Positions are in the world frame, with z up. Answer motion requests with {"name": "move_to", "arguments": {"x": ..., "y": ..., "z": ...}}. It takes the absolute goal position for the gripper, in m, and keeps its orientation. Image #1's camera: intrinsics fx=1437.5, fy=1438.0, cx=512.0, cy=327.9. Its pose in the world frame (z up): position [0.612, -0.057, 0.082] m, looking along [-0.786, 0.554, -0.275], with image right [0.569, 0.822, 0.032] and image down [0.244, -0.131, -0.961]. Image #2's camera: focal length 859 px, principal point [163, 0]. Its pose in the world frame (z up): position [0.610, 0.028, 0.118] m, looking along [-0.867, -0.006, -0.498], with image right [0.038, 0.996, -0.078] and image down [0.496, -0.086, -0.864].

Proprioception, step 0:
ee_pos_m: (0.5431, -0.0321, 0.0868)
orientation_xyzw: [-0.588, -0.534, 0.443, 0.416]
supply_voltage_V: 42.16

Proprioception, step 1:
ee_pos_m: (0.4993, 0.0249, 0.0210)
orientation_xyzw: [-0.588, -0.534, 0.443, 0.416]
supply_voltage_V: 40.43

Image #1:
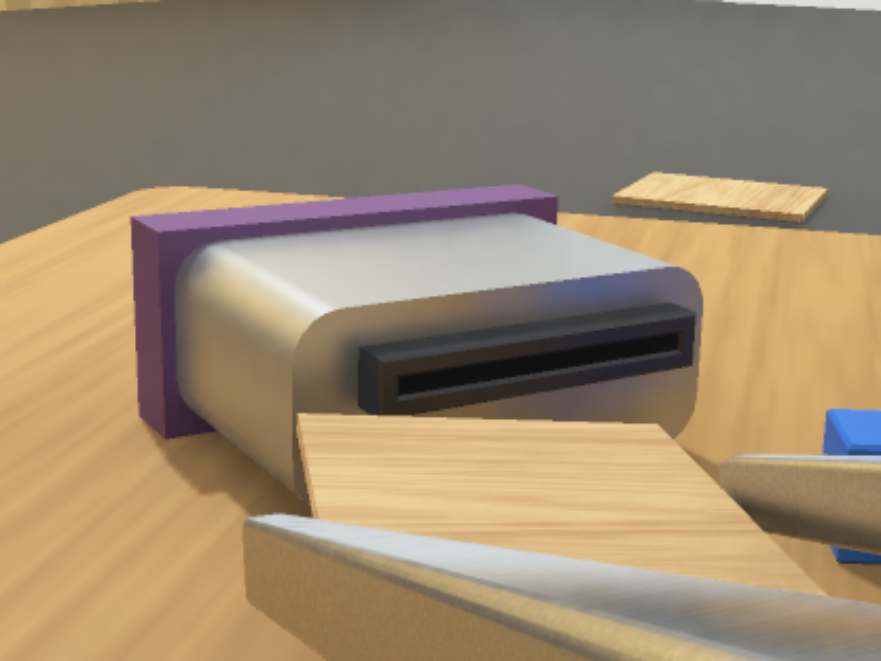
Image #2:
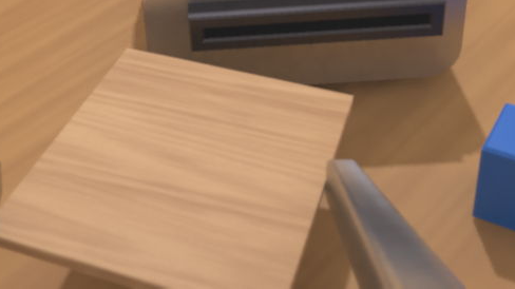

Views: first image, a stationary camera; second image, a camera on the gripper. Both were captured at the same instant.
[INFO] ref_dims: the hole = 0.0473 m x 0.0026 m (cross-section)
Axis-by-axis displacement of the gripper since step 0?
(-0.0438, 0.0570, -0.0658)
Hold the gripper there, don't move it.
{"name": "move_to", "arguments": {"x": 0.4993, "y": 0.0249, "z": 0.0210}}
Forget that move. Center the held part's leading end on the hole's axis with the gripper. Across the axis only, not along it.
{"name": "move_to", "arguments": {"x": 0.5000, "y": 0.0428, "z": 0.0238}}
